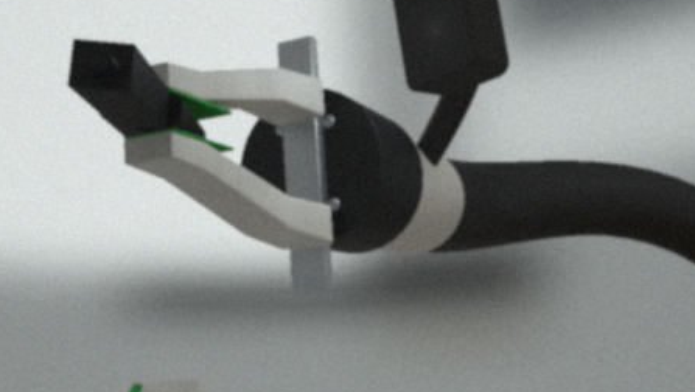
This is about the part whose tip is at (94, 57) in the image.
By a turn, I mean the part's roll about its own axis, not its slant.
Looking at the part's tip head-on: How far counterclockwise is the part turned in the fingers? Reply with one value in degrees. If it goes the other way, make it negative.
-9.1
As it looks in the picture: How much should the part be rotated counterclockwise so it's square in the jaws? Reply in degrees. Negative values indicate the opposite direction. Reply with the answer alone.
9.1
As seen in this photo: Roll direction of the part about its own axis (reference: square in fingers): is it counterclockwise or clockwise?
clockwise
